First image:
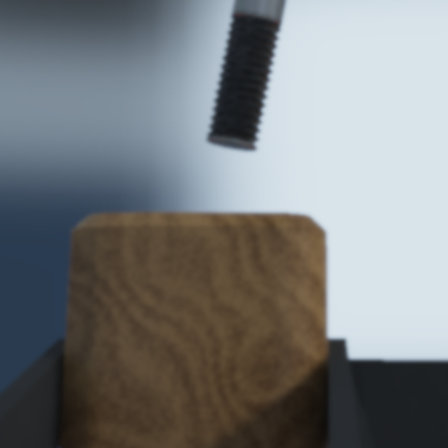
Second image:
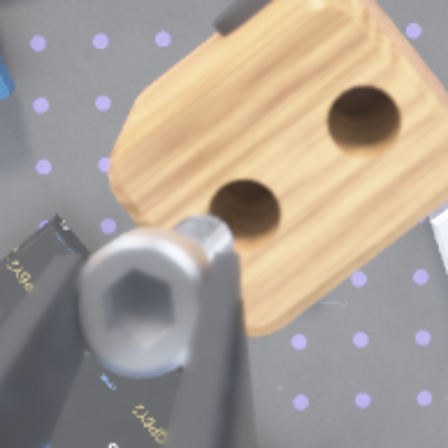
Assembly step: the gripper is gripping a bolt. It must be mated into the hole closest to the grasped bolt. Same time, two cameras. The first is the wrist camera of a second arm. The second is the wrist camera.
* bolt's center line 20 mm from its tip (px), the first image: x=257, y=14
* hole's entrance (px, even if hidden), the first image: x=207, y=237
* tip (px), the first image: x=231, y=145
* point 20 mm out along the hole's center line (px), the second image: x=238, y=267
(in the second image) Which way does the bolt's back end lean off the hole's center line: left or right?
left
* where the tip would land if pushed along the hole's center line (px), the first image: x=229, y=240
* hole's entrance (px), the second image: x=244, y=214
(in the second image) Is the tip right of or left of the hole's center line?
left
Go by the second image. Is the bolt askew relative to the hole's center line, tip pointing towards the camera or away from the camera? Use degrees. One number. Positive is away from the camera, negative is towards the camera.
9
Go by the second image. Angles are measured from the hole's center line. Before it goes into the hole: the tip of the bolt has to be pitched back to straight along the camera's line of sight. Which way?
Toward the lens
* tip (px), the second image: x=200, y=248
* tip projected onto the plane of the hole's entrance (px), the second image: x=207, y=214
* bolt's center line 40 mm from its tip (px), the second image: x=138, y=308
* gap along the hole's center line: 1.36 cm
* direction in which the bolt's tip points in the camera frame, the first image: [-0.18, 0.96, -0.23]
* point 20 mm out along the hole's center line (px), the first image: x=210, y=97
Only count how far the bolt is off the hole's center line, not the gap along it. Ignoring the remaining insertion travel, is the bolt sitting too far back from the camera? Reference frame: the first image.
Yes.
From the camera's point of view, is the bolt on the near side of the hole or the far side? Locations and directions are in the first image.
The far side.
